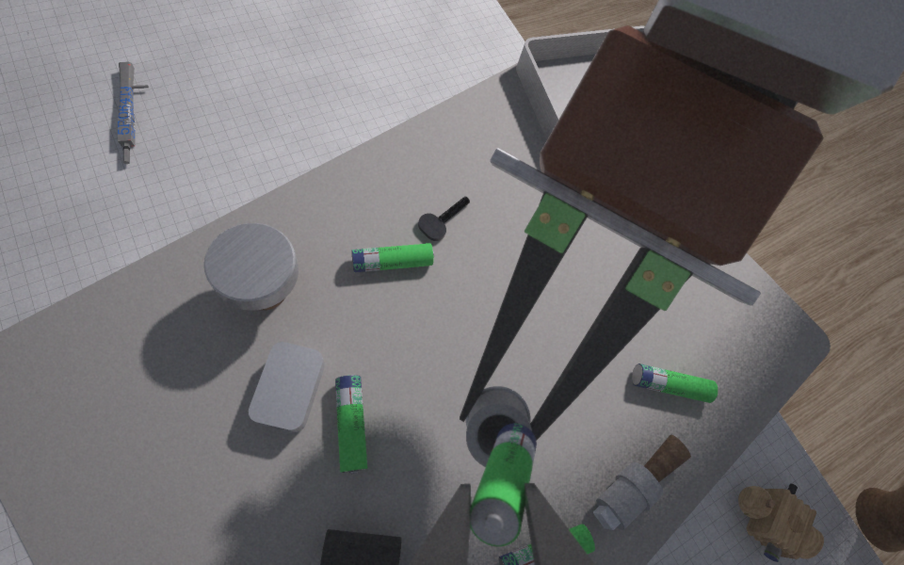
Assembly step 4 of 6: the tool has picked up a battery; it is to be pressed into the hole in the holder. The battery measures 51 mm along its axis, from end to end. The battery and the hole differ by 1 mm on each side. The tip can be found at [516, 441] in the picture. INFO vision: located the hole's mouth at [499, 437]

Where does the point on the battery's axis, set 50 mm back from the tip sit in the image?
[494, 522]
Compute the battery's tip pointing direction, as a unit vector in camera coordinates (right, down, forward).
[0.25, -0.12, 0.96]
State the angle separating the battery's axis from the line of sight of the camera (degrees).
25.3 deg
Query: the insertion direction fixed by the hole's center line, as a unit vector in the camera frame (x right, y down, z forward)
[0.08, 0.02, 1.00]
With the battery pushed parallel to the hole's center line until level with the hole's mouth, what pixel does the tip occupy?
[515, 437]
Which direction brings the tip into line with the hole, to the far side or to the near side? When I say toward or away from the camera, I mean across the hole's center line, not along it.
Near side
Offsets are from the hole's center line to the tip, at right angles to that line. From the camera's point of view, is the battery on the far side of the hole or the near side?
The far side
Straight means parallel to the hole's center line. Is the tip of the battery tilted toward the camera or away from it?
toward
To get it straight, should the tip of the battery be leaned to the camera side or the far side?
Lean it 7.0° to the far side.
